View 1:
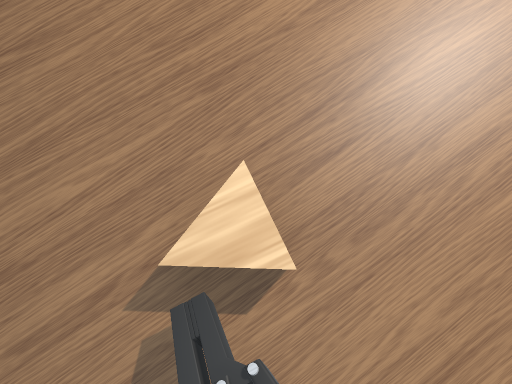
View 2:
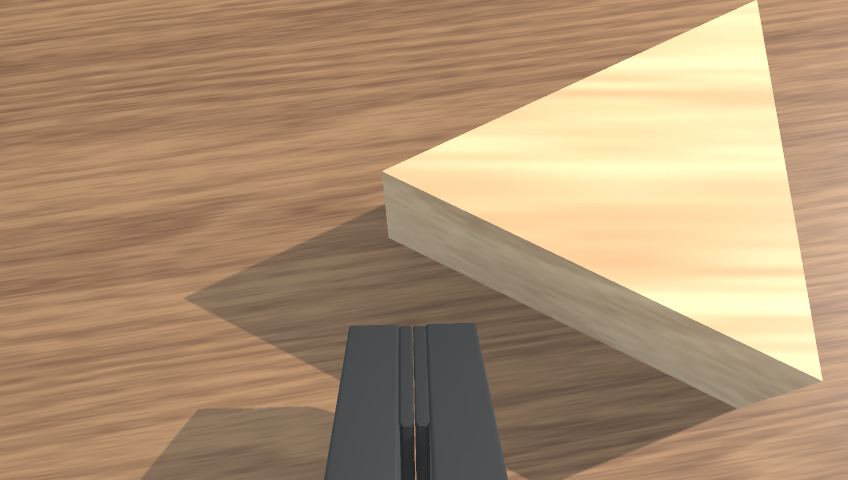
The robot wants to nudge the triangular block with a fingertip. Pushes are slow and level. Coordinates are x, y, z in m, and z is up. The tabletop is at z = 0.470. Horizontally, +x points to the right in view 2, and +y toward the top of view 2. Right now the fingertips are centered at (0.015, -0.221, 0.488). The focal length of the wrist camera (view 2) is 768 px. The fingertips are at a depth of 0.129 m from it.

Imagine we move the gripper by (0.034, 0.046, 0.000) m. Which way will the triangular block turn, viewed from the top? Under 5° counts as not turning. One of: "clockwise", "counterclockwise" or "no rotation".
clockwise
